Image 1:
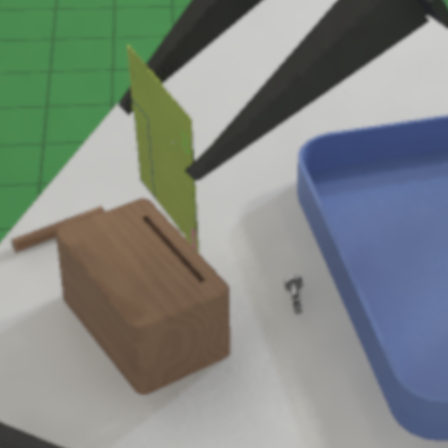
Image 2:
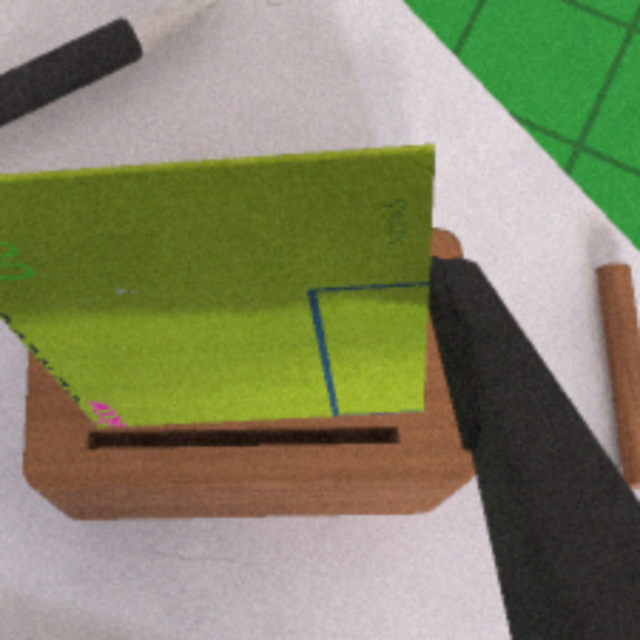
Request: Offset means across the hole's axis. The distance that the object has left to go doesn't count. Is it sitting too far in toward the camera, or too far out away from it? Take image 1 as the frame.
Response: Too far out away from it

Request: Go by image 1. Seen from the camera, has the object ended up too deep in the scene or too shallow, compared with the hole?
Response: Too deep

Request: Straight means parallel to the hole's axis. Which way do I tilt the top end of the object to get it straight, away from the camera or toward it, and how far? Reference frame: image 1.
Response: Away from the camera, 9 degrees

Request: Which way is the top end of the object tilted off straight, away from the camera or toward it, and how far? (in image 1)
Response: Toward the camera, 9 degrees

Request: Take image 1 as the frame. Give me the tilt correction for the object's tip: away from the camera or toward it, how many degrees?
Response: Toward the camera, 9°

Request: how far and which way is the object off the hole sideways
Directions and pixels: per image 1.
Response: 1.0 mm left
